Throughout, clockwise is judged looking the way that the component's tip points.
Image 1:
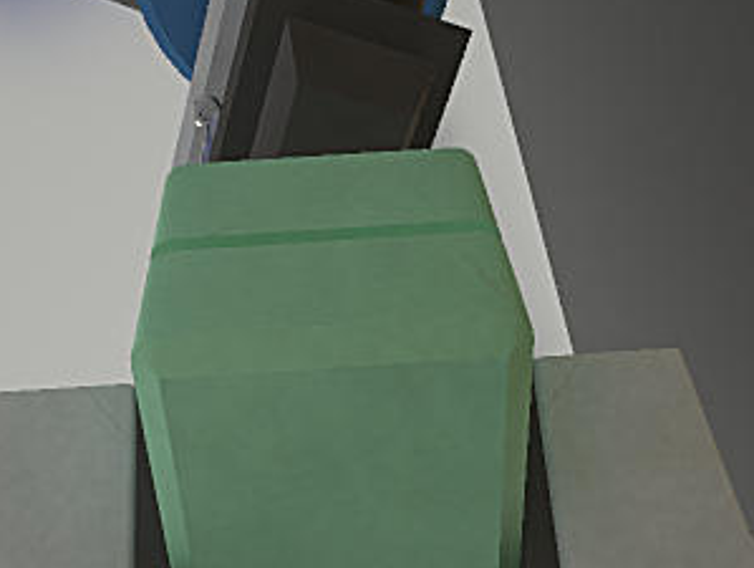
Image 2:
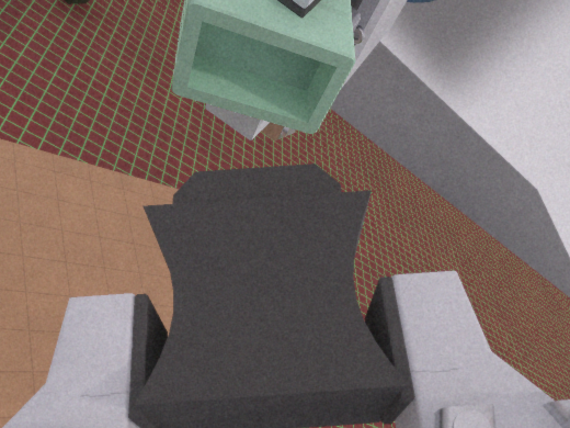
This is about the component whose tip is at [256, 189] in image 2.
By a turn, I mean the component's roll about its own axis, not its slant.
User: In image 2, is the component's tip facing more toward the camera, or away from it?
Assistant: away
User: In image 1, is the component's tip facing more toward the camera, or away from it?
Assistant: toward
